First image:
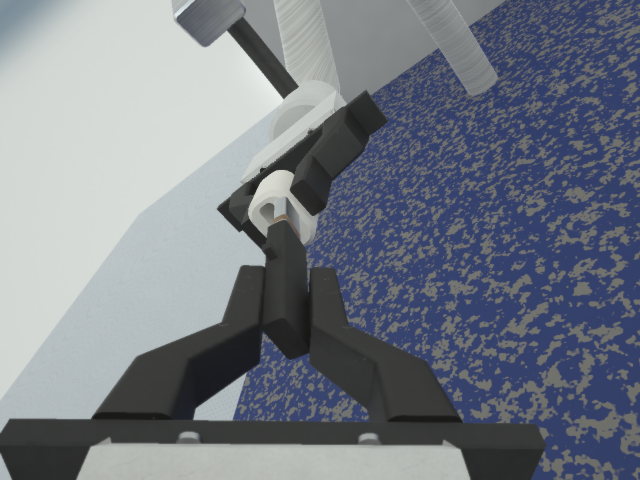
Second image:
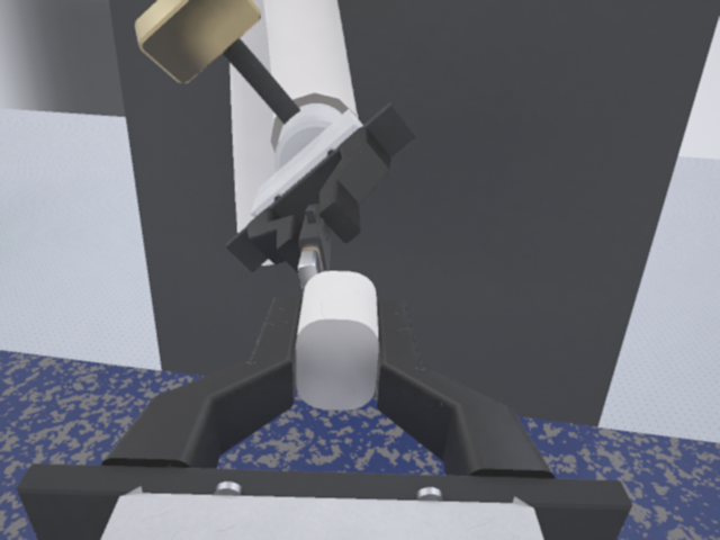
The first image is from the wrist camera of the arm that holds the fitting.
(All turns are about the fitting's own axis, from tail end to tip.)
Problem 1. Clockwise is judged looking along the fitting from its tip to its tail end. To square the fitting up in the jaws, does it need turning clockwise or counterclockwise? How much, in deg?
31° counterclockwise

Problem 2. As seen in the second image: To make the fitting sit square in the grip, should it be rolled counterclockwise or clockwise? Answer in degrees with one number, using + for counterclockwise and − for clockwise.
31
